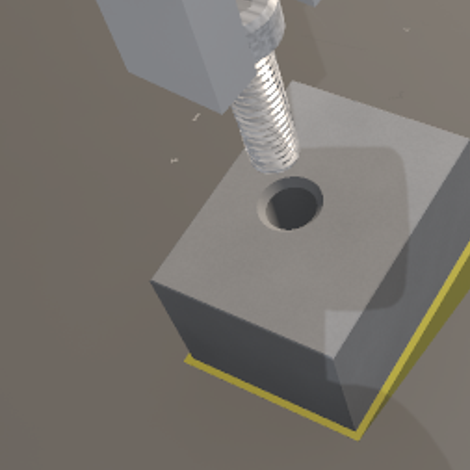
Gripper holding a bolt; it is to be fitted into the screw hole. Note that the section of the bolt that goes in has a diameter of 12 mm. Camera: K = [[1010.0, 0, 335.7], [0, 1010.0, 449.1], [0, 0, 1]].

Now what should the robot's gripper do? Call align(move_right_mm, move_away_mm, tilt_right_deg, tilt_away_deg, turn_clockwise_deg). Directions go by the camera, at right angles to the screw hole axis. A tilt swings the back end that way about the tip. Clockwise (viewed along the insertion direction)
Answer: align(0.0, 0.3, 0, 0, 0)
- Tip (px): x=275, y=154
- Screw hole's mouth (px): x=290, y=203
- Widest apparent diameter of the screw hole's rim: 53 px
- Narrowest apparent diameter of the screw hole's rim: 41 px
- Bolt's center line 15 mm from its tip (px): x=260, y=106
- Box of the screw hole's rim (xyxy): [264, 182, 315, 225]
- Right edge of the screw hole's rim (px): x=315, y=195
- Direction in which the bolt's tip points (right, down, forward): [0.15, 0.41, 0.90]
